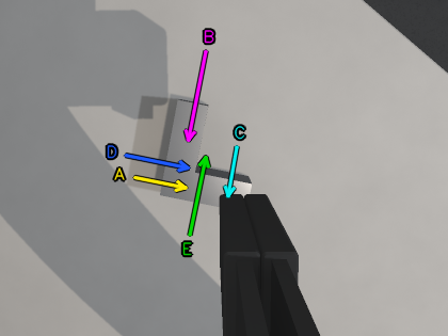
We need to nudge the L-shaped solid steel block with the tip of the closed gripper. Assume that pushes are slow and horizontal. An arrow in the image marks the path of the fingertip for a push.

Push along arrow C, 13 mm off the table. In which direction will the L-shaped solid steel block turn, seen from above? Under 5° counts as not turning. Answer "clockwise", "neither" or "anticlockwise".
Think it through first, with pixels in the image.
The push goes from (236, 147) to (228, 195).
In the image, it goes mostly down.
The center of mass is at (198, 163).
The push's line passes right of the center of mass.
Pushing down, right of the center of mass, turns it clockwise.
Answer: clockwise
